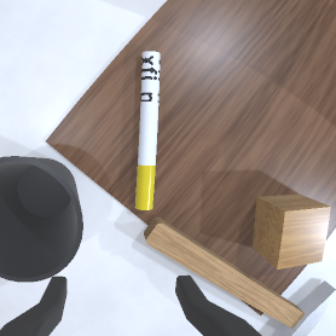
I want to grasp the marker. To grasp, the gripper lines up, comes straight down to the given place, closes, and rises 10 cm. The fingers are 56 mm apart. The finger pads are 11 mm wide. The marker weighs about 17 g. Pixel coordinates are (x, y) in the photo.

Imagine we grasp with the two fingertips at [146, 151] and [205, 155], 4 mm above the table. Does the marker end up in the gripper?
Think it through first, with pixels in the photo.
Way in: a finger hits the marker at [148, 148].
Answer: No
